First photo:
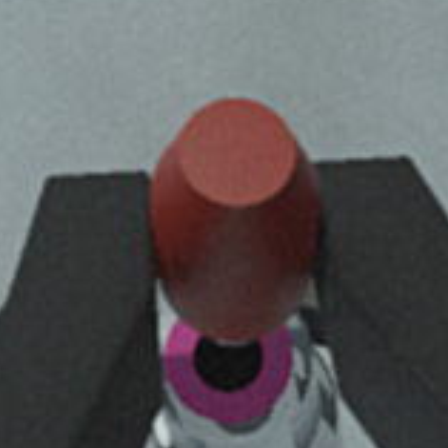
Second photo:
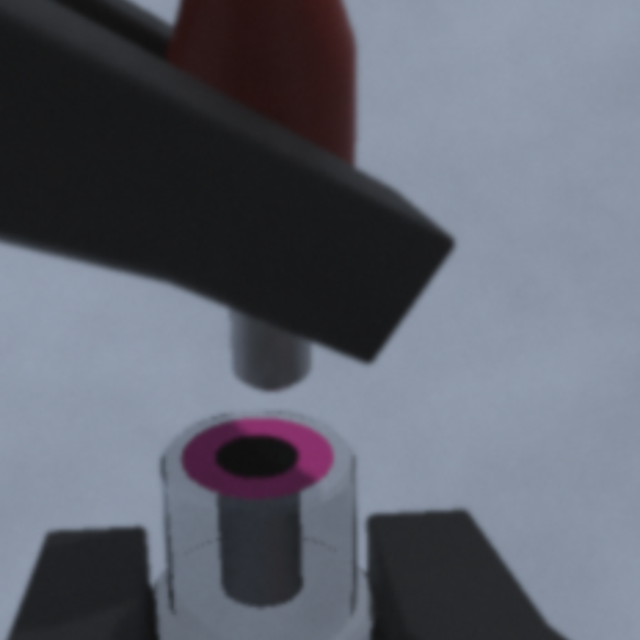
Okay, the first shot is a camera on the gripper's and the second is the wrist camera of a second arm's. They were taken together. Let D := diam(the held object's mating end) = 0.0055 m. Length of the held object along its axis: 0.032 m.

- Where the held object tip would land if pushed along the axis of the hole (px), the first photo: [239, 345]
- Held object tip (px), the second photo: [272, 375]
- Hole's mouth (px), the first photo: [228, 357]
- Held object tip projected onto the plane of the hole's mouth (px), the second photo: [274, 460]
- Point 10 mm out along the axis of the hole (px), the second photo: [252, 333]
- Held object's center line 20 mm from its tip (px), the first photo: [234, 219]
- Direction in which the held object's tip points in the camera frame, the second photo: [0.09, 0.85, 0.52]
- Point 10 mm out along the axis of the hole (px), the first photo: [215, 312]
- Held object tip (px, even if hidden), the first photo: [231, 314]
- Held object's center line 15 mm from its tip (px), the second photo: [265, 185]
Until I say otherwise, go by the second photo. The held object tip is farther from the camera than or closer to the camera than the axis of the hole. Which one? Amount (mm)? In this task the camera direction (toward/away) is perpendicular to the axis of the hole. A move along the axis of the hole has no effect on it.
0.6 mm closer
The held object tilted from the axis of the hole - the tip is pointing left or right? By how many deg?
0°
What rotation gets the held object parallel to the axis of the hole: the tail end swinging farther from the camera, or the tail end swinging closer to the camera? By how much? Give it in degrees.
7° farther
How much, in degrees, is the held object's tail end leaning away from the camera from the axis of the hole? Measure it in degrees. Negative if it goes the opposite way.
-7
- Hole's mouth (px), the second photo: [256, 456]
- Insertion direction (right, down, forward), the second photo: [0.08, 0.90, 0.42]
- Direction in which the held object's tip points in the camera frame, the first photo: [0.08, 0.56, 0.82]
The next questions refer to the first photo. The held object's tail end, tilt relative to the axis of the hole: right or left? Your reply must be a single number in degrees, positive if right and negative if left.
5
